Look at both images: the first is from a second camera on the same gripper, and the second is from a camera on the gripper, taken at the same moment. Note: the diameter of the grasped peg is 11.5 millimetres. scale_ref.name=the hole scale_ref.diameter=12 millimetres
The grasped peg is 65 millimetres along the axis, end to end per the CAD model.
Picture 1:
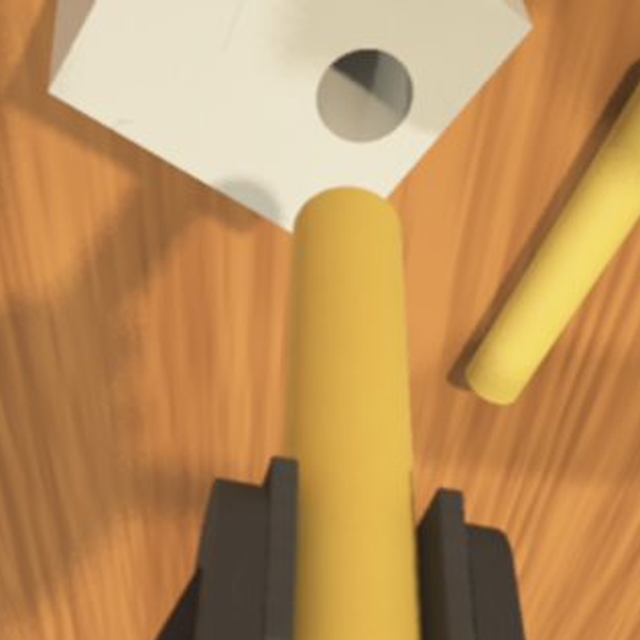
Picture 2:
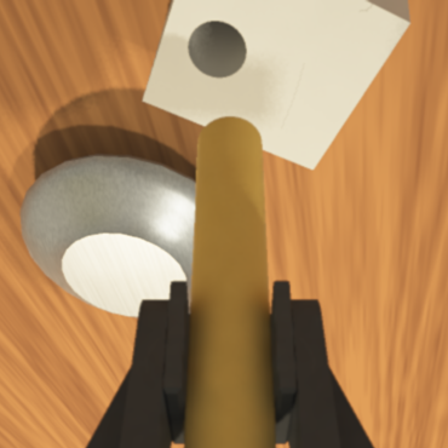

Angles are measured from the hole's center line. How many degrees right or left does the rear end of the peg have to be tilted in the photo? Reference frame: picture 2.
5° left.
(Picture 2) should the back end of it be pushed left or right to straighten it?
left
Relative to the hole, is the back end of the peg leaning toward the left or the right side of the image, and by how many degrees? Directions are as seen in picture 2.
Toward the right side, 5 degrees
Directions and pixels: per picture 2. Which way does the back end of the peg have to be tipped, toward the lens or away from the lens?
Away from the lens
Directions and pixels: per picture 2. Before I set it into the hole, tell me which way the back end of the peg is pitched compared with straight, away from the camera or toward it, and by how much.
Toward the camera by 2°
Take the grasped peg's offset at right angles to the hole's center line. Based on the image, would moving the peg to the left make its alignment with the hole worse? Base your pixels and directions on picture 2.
No
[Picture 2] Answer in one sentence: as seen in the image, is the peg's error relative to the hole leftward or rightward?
Its error is rightward.
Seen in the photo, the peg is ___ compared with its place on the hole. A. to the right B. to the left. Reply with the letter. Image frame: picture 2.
A
